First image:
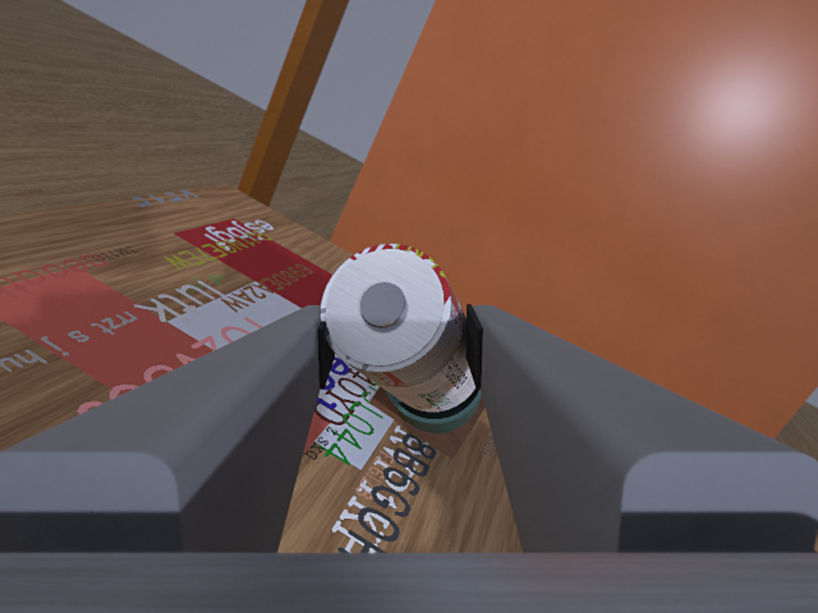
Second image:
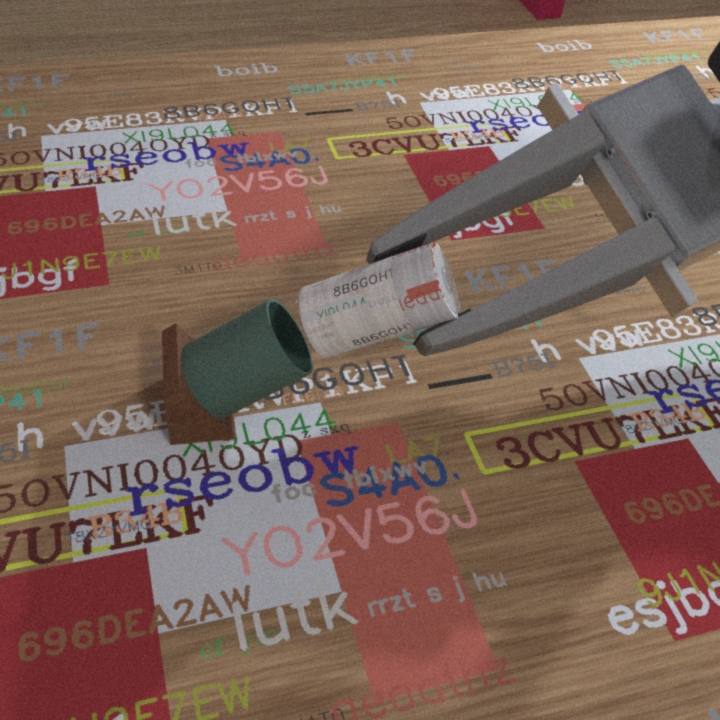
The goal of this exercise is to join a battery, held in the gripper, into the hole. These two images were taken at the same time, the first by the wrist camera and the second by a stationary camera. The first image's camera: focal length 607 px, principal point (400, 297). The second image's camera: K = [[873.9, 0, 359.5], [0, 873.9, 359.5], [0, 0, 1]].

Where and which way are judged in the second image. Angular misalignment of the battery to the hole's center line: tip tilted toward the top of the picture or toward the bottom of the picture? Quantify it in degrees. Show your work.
Tip at (315, 322)
50 mm back along its center line: (422, 287)
If it were straight, that would be at (416, 269)
The difference has a component of 18.7 px toward the bottom of the picture
At about 2.38 px/mm, that's 18.7 / 2.38 = 7.9 mm
Its back end leans asin(7.9 / 50) = 9° that way, so its tip points toward the top of the picture
=> 9° up
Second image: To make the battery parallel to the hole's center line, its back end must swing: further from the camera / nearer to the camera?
Further
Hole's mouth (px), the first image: (434, 369)
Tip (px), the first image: (433, 362)
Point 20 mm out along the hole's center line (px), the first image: (432, 358)
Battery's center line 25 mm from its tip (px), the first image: (416, 343)
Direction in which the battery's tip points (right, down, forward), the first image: [0.25, 0.33, 0.91]
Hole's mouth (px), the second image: (290, 336)
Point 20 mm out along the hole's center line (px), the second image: (329, 316)
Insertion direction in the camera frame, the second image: [-0.86, 0.44, 0.25]
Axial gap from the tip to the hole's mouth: 13.3 mm
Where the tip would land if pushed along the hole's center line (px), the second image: (290, 336)
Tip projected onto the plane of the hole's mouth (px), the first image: (434, 369)
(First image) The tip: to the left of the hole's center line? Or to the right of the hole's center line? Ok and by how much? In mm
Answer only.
0.2 mm right
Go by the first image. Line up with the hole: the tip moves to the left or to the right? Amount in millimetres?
0.2 mm left
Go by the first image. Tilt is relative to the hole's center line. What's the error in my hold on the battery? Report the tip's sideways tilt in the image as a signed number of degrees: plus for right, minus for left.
10°
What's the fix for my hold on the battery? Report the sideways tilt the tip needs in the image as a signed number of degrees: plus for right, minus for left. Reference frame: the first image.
-10°
